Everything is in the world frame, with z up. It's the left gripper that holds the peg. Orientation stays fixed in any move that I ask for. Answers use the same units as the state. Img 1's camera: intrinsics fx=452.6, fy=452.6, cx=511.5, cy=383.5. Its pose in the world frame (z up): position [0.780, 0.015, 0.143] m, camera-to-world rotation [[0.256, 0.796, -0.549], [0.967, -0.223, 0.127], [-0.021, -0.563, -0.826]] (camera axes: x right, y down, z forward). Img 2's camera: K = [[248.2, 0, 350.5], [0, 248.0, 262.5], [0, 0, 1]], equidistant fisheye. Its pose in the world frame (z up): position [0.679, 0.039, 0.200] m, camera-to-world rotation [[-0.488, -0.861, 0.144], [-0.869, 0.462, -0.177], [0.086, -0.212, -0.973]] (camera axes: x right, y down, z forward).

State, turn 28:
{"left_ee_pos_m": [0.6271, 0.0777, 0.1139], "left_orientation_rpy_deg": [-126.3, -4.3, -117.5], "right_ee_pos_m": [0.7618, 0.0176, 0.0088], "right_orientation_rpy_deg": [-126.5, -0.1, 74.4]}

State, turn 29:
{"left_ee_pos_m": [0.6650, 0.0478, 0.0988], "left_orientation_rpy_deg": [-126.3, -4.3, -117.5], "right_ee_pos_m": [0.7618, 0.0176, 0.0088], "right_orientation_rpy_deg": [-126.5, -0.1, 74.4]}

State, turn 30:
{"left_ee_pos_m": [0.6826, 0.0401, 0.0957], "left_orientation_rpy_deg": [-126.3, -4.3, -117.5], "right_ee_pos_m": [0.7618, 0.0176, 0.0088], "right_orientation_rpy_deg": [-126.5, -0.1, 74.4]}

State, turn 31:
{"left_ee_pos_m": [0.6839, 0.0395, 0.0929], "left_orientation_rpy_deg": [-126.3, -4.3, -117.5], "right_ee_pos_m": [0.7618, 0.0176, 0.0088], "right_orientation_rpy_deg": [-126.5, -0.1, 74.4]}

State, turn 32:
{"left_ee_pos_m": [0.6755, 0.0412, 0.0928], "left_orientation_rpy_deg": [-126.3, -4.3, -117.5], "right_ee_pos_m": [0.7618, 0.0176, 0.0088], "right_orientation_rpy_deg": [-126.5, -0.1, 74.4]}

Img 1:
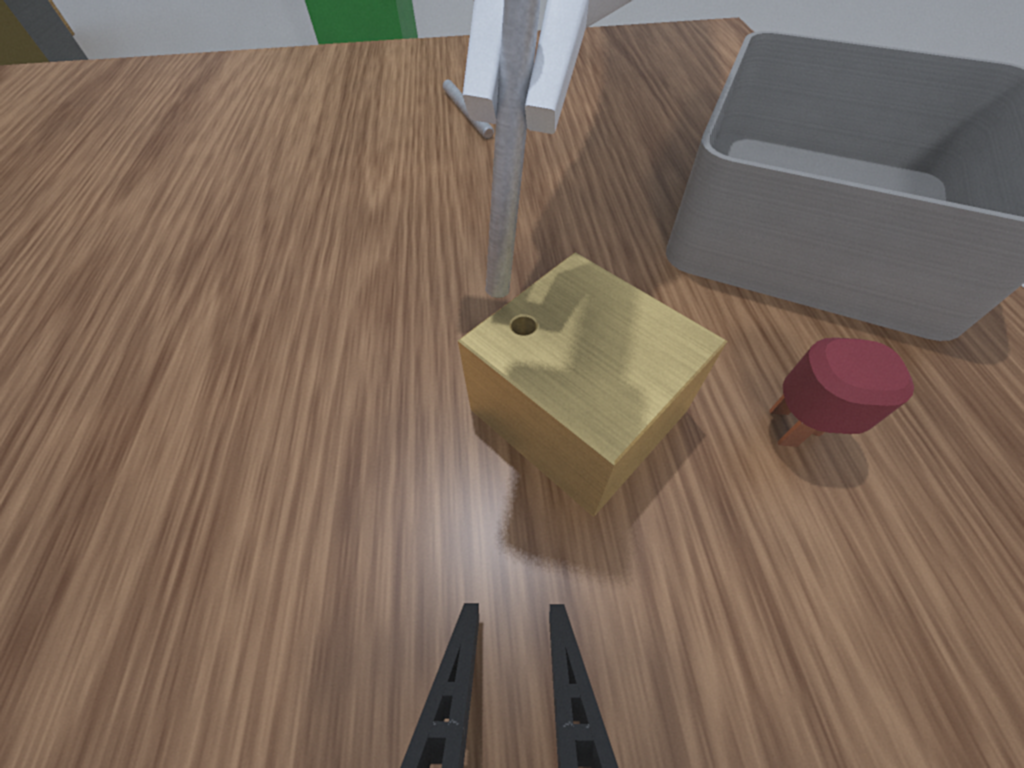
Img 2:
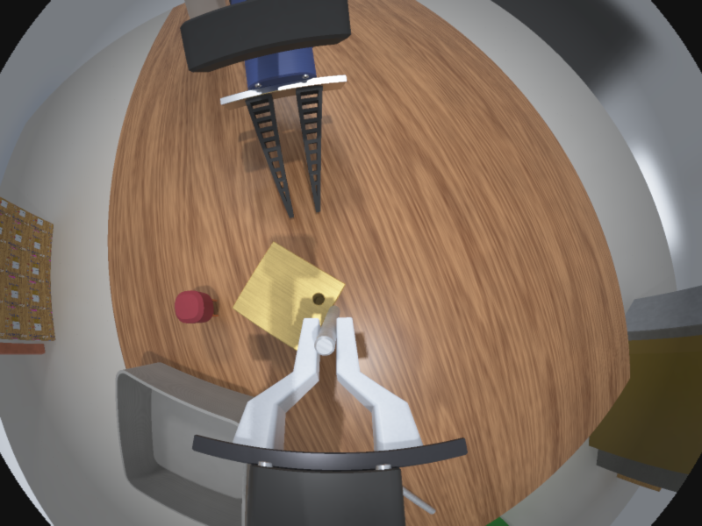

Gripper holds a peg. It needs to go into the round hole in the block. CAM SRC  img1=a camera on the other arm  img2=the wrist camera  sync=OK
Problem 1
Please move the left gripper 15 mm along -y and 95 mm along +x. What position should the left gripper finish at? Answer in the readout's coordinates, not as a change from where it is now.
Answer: [0.7705, 0.0262, 0.0928]

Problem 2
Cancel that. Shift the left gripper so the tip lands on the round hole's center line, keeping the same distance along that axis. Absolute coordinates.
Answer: [0.6872, 0.0464, 0.0928]
